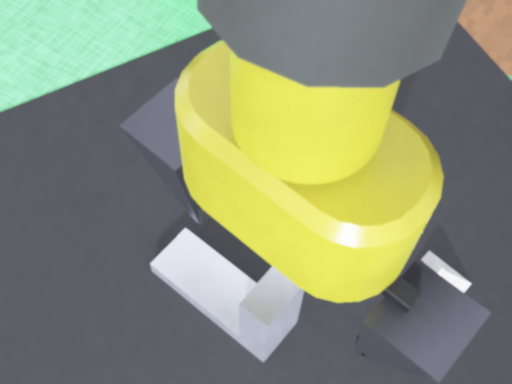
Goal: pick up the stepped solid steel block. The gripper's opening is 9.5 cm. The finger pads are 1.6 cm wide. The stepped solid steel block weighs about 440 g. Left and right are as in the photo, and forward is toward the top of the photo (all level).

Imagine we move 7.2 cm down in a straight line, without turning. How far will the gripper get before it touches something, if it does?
About 5.6 cm
